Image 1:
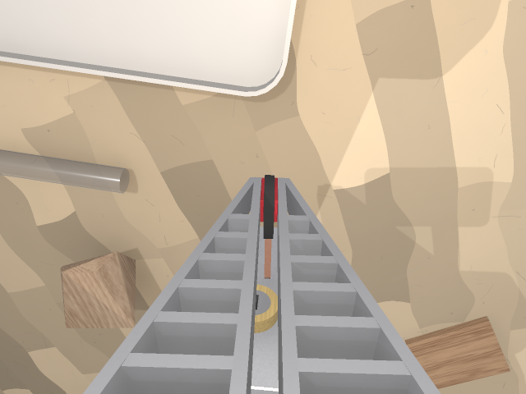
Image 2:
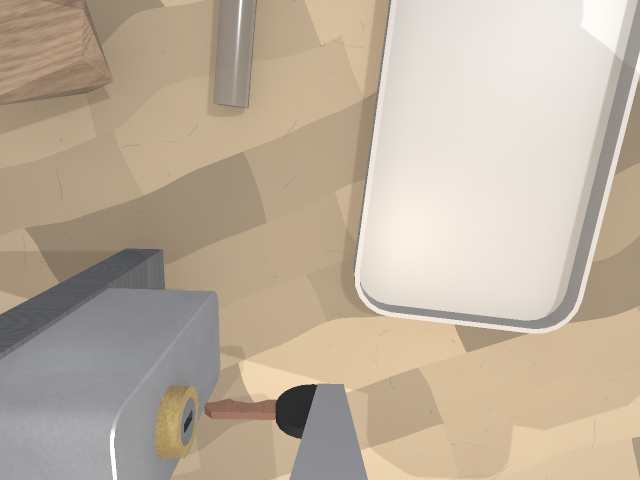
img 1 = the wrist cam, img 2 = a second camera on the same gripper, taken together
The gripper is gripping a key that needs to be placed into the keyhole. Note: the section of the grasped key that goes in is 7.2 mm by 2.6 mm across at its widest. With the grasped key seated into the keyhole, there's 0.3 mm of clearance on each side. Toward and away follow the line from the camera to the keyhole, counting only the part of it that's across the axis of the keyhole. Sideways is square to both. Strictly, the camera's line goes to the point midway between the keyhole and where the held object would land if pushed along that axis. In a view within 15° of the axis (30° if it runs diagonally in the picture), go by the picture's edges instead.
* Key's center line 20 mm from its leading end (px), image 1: (268, 238)
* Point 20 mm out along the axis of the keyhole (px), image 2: (256, 423)
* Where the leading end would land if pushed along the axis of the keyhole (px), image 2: (202, 408)
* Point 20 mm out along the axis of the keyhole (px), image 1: (254, 262)
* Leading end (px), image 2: (205, 408)
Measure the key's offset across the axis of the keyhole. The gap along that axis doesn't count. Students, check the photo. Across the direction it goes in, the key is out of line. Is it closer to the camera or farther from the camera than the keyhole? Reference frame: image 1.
Farther
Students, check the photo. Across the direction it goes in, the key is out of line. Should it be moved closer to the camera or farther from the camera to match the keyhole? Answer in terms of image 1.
Closer
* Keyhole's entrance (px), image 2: (188, 421)
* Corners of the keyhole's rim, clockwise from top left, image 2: (192, 408), (192, 418), (184, 434), (183, 424)
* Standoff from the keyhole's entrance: 1.1 mm
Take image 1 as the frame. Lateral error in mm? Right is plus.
5.1 mm
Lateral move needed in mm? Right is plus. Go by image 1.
-5.1 mm
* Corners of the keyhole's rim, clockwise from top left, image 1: (250, 294), (258, 295), (257, 310), (248, 309)
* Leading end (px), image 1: (267, 277)
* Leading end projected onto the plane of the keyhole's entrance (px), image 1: (267, 278)
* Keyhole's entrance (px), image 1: (253, 302)
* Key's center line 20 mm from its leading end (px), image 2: (267, 409)
